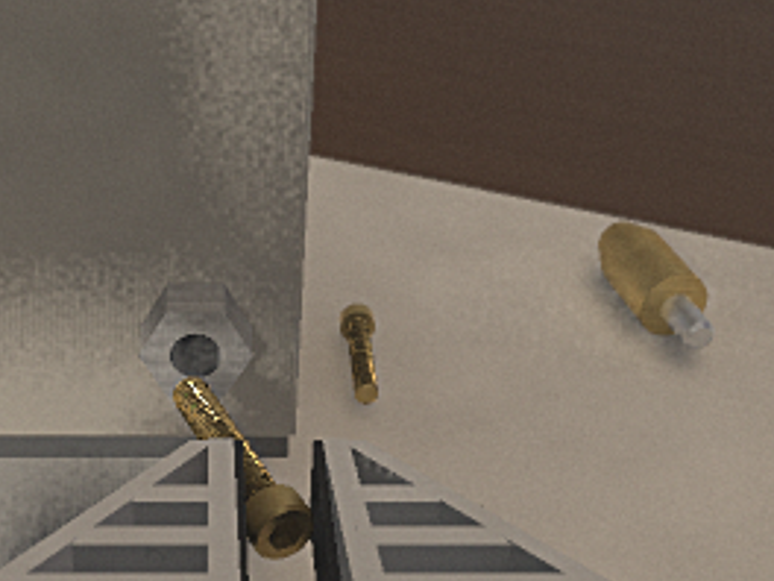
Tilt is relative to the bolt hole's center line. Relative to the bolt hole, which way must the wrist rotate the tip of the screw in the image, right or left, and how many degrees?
Right, 21 degrees
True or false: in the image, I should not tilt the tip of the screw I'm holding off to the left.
True
